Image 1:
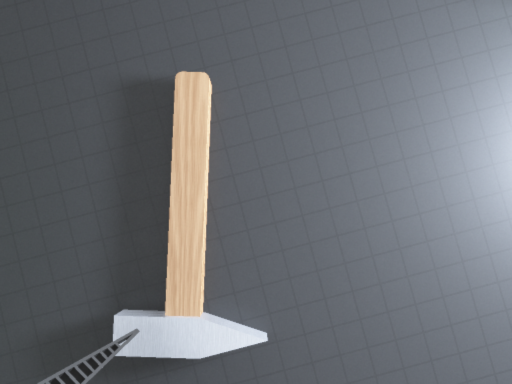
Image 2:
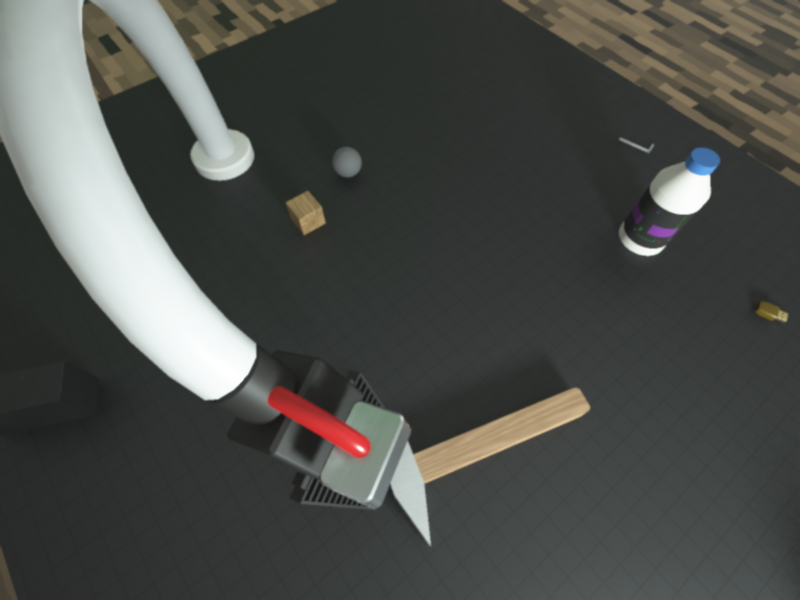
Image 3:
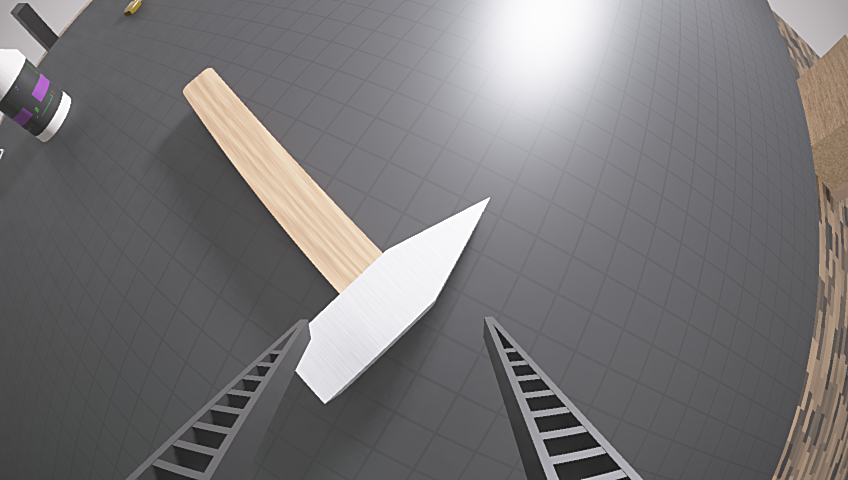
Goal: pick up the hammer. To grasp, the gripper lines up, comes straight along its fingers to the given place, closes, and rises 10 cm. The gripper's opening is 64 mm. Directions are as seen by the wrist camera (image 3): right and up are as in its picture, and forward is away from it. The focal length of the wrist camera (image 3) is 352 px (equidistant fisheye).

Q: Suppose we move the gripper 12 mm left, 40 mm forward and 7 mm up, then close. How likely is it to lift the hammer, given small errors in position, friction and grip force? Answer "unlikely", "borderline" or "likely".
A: borderline
